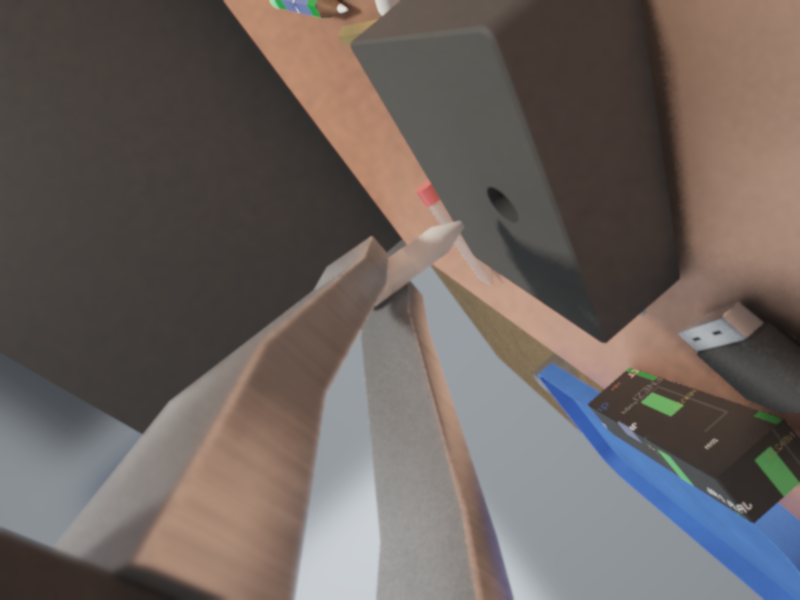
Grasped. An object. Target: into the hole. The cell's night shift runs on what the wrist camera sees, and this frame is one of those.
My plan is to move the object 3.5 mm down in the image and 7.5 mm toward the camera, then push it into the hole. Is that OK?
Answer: Not yet. Swing the object's tail end 4° down in the image, pivoting on its tip. Then make that move, and slide it straight in.
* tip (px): (461, 223)
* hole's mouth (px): (502, 205)
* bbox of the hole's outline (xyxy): [486, 186, 518, 222]
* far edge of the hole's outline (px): (496, 209)
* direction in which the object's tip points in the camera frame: [0.81, -0.59, 0.01]
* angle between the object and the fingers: 70°
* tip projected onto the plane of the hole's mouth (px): (487, 201)
